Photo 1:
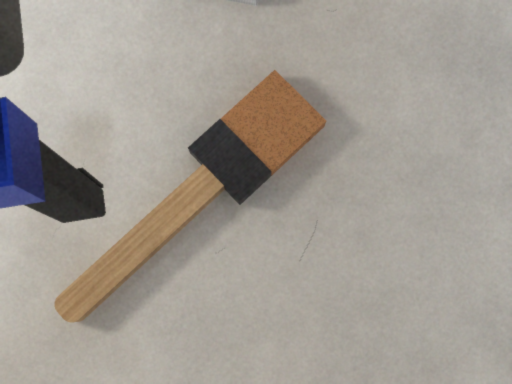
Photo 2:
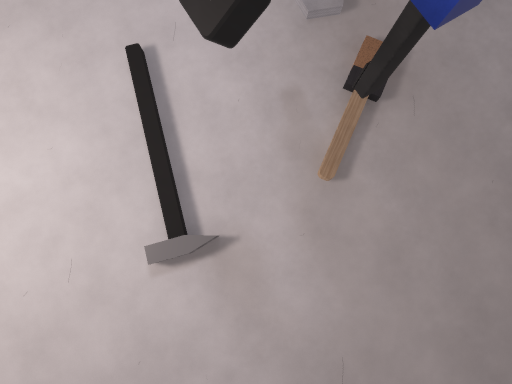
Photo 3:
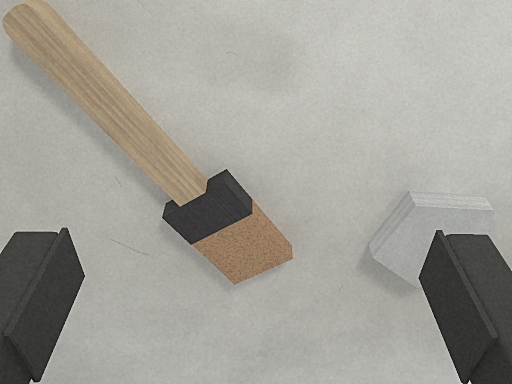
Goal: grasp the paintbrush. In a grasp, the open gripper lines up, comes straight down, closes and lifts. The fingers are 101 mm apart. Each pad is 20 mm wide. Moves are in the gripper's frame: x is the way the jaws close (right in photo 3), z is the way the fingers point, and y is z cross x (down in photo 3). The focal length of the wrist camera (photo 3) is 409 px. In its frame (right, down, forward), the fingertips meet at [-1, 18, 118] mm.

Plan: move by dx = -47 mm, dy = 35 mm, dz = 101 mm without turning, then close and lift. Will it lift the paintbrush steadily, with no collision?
Yes.

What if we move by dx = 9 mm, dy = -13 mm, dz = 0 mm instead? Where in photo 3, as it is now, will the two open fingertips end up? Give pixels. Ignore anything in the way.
[99, 219] and [472, 221]

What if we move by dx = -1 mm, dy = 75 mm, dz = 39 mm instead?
[144, 303] and [356, 304]

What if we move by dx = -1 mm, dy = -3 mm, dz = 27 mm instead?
[99, 186] and [398, 188]

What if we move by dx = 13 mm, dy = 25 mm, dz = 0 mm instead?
[138, 307] and [446, 308]

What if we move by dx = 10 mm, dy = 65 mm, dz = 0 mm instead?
[147, 370] and [409, 371]

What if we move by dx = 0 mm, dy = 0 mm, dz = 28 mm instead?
[105, 192] and [399, 194]
